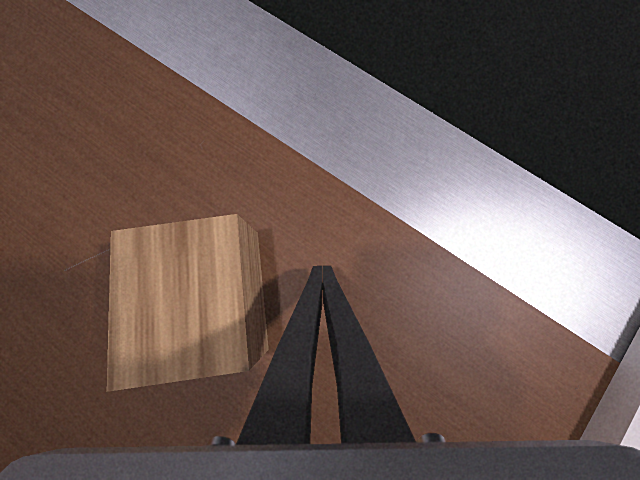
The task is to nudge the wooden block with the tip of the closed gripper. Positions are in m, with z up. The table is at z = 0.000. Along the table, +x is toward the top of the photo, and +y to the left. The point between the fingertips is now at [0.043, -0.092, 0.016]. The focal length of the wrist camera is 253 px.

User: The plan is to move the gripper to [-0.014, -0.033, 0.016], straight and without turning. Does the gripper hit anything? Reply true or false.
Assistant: true

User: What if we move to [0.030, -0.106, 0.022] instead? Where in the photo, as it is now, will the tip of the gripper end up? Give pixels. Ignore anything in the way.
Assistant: [348, 299]

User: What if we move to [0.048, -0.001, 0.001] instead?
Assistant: [181, 269]
